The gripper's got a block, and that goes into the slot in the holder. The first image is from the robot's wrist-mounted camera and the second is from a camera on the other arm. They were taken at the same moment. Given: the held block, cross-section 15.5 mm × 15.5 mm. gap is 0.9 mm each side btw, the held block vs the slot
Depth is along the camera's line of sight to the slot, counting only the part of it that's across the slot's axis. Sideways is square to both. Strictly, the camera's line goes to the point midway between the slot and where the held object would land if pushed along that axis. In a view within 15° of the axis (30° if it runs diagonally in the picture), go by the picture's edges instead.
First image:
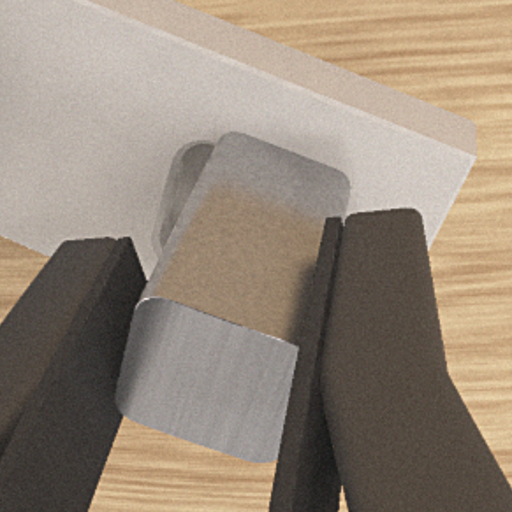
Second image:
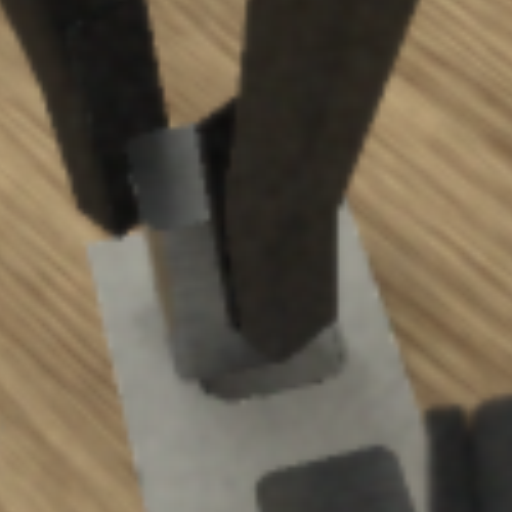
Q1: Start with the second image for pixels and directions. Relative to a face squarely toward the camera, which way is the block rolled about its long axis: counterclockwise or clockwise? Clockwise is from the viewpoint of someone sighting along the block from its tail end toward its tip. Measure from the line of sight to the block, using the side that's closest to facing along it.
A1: counterclockwise
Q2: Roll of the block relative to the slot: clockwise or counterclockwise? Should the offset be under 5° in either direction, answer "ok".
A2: ok
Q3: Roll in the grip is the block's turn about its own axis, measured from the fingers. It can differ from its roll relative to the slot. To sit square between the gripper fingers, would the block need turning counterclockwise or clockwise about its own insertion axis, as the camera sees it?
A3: Counterclockwise
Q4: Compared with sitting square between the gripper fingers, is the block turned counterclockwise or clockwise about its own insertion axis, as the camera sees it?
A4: Clockwise
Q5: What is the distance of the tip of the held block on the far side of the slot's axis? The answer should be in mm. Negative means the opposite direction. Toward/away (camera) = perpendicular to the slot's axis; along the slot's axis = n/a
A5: 2.0
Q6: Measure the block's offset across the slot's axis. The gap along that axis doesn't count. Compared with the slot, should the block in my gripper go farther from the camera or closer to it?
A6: It should go closer to the camera.
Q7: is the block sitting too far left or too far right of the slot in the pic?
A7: too far left
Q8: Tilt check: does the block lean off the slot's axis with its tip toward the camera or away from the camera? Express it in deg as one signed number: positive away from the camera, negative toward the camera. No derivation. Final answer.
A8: -1
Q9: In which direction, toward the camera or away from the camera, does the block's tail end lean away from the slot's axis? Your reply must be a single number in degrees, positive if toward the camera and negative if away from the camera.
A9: -1
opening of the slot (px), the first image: (237, 227)
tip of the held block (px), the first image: (268, 207)
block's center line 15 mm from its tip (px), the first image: (241, 287)
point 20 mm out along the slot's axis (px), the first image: (192, 340)
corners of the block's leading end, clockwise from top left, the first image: (222, 124), (357, 176), (311, 281), (187, 235)
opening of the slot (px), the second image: (264, 333)
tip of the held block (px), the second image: (226, 324)
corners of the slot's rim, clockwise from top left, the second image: (183, 296), (315, 266), (348, 370), (211, 403)
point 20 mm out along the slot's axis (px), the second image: (251, 232)
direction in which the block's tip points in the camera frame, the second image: [-0.01, 0.63, 0.77]
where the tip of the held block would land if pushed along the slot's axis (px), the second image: (226, 325)
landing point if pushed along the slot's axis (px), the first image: (268, 206)
